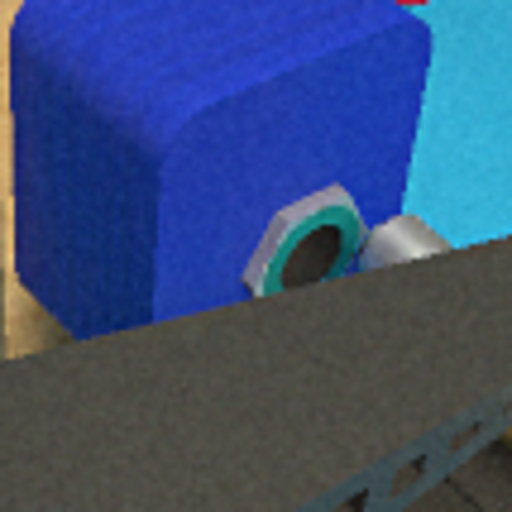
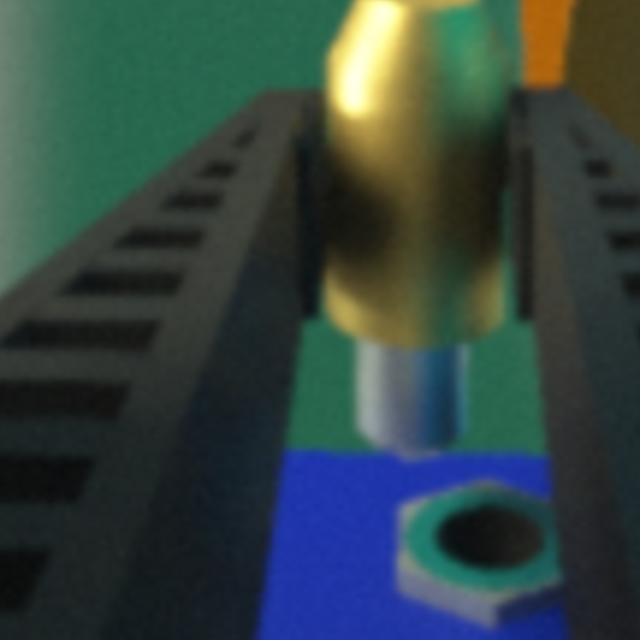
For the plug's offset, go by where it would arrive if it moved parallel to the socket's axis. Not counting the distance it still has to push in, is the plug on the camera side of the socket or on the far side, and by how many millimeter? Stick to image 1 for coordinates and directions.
On the camera side, 3 mm.
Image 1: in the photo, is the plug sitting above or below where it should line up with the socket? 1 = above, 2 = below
1
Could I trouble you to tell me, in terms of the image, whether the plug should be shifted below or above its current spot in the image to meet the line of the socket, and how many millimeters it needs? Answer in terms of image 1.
Below, 8 mm
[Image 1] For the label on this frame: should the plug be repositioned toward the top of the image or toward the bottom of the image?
Bottom
